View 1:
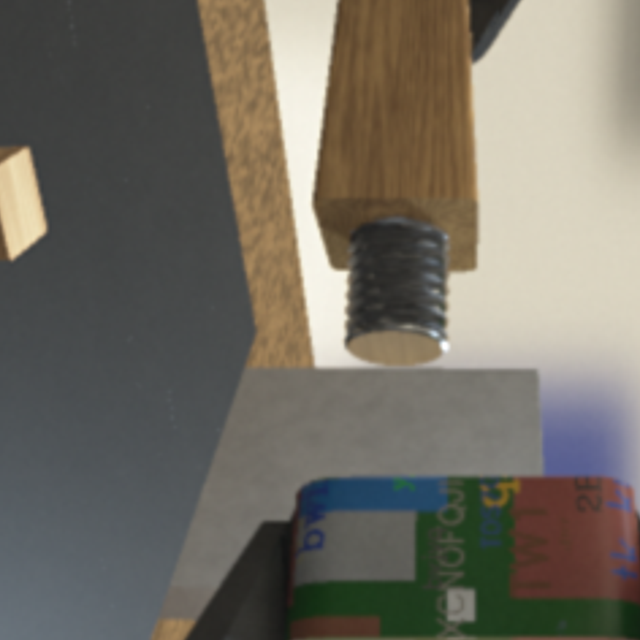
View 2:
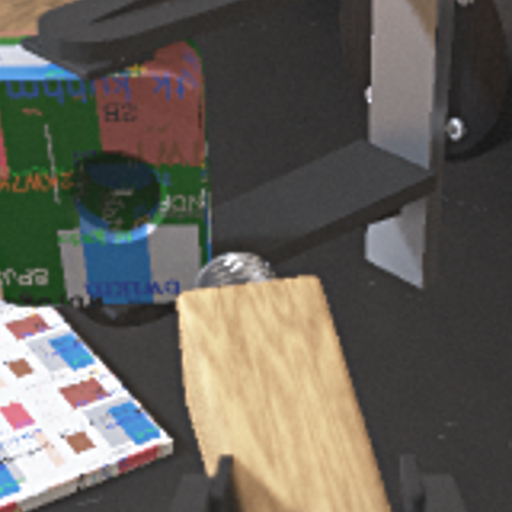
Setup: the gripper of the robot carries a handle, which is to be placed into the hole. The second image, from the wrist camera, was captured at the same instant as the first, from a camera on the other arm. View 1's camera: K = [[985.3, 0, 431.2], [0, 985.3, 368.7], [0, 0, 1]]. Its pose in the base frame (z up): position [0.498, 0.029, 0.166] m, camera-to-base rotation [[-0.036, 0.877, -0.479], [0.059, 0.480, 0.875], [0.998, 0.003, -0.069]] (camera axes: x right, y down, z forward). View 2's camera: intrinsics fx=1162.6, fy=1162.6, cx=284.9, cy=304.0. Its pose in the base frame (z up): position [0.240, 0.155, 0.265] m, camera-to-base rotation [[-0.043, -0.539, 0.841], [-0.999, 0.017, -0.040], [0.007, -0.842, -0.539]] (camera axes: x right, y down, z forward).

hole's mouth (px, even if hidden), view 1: (464, 517)
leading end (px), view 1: (395, 349)
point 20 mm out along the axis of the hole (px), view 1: (463, 405)
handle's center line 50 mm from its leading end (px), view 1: (404, 68)
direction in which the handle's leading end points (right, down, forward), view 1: [-0.02, 0.94, -0.34]
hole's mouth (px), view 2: (115, 197)
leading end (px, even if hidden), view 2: (234, 286)
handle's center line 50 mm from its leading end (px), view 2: (287, 459)
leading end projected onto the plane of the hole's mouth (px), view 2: (234, 237)
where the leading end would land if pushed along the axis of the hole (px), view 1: (392, 461)
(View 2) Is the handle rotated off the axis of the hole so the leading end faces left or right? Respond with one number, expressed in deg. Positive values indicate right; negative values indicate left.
-9
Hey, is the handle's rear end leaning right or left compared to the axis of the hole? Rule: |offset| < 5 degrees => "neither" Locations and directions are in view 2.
right
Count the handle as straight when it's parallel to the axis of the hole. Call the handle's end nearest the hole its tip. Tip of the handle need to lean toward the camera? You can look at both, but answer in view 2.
Yes
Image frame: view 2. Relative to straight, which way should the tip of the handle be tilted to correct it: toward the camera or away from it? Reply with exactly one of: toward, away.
toward
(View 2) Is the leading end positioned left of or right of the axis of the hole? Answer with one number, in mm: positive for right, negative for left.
24
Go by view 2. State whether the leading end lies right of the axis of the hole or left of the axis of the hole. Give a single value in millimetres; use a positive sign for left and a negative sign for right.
-24
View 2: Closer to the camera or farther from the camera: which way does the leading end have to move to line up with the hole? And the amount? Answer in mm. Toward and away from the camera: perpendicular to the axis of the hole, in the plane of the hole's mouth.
closer, 7 mm
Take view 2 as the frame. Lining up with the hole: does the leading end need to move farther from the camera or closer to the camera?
closer
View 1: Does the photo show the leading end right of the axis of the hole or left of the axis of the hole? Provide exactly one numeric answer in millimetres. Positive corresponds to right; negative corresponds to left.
-11
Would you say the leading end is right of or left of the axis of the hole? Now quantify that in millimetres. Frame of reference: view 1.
left, 11 mm
